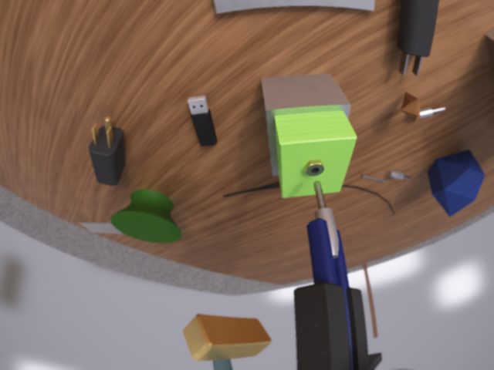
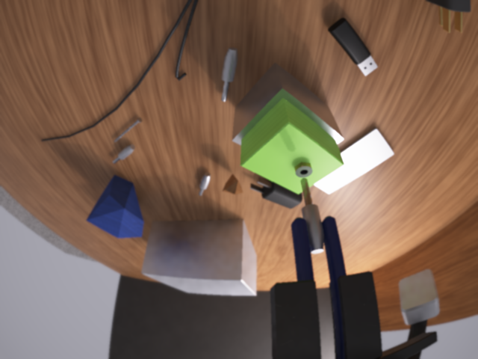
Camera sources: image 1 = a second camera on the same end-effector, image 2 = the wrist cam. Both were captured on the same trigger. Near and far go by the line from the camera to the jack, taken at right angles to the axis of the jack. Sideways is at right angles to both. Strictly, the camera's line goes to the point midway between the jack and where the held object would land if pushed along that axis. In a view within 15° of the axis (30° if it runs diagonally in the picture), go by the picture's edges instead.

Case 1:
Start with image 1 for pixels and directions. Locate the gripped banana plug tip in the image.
[316, 182]
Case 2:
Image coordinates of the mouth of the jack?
[315, 170]
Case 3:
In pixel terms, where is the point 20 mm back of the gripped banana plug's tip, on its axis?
[324, 216]
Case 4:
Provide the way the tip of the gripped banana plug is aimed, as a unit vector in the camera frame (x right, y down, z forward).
[0.00, -0.80, 0.60]
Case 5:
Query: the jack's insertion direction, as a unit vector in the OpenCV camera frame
[-0.02, -0.81, 0.58]
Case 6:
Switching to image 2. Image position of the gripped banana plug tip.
[303, 179]
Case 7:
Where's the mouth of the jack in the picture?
[304, 172]
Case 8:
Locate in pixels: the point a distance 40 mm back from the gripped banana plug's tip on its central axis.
[317, 250]
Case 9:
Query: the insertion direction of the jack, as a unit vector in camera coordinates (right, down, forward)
[0.03, -0.80, 0.60]
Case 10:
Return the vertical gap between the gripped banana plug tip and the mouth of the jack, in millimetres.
6.3 mm
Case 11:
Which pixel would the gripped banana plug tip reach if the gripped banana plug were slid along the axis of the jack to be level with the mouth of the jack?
[302, 170]
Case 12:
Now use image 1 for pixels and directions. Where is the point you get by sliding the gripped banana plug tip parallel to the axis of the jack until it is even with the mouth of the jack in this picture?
[314, 172]
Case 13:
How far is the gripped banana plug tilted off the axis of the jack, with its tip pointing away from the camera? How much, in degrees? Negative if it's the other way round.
1.8
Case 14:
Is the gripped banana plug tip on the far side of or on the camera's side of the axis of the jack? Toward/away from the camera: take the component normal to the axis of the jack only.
far side
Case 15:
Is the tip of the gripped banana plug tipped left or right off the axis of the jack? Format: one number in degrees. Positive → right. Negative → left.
0.6
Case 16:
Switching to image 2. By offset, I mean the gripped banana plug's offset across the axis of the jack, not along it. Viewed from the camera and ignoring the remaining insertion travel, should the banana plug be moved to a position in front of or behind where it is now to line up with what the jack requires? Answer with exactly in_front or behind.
behind
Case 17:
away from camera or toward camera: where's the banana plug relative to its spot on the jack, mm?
toward camera, 1.8 mm
